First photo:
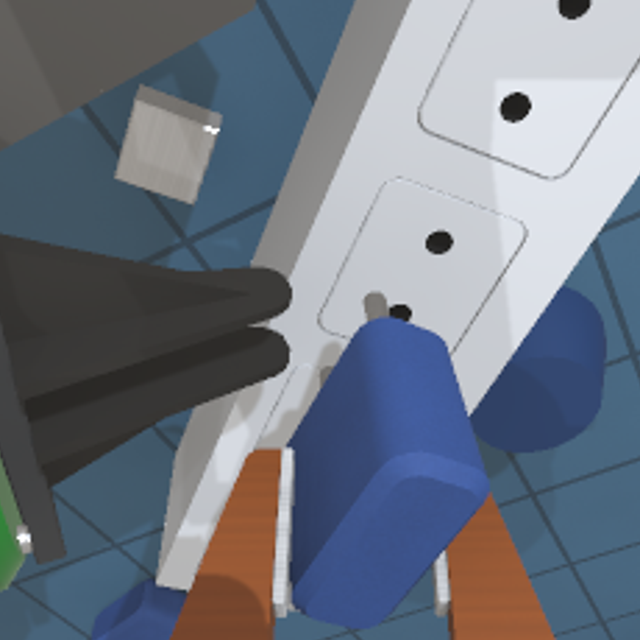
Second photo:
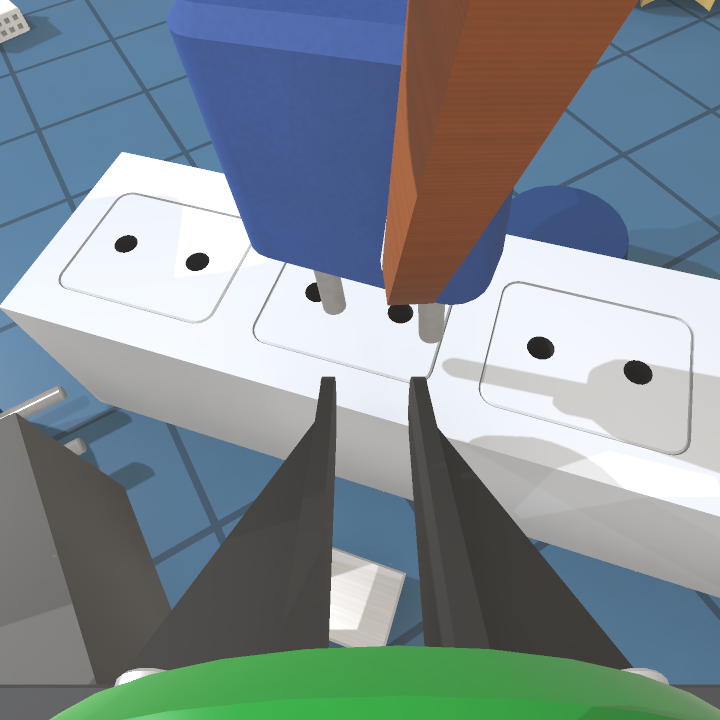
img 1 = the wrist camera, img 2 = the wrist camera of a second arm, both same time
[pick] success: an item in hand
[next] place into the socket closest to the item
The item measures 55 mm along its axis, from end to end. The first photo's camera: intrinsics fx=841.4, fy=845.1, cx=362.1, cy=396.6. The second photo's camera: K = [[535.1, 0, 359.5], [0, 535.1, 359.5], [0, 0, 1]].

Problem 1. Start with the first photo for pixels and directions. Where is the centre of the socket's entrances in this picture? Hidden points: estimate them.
(418, 279)
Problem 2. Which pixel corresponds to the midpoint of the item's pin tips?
(351, 337)
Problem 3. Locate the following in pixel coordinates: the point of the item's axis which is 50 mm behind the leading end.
(383, 533)
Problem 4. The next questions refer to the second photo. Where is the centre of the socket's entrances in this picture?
(358, 302)
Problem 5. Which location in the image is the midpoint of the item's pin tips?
(381, 320)
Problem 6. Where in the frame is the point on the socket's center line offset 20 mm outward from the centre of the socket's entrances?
(354, 238)
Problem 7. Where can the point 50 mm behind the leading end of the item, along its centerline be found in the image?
(348, 34)
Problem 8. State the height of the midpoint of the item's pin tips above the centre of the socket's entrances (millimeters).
13.3 mm
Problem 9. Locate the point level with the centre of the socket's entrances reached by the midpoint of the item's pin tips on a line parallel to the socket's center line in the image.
(381, 357)
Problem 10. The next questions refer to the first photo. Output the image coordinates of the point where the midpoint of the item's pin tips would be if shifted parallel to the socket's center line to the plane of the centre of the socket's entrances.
(349, 296)
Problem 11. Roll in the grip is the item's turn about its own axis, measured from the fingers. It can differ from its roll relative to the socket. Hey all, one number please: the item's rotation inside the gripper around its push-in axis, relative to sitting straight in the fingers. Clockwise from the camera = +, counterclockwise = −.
28°
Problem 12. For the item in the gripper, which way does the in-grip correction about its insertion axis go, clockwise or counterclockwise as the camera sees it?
counterclockwise
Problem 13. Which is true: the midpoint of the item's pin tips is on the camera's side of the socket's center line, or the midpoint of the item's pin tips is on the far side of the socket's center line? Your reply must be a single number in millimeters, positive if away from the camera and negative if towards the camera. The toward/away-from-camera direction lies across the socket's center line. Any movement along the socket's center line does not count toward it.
2.1
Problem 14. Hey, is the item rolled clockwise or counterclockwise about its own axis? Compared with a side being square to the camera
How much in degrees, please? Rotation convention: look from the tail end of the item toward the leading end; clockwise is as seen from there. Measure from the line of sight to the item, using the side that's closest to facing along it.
clockwise, 35°
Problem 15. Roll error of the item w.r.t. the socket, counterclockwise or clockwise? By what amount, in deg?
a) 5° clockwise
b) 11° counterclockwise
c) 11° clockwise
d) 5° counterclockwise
a
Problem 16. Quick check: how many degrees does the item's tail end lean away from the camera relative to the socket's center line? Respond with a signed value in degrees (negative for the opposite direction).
-3
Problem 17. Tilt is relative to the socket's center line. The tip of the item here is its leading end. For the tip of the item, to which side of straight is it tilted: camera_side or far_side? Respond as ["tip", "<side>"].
["tip", "far_side"]
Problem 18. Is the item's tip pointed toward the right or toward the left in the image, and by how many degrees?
Toward the left, 4°
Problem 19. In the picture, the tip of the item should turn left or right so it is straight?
right
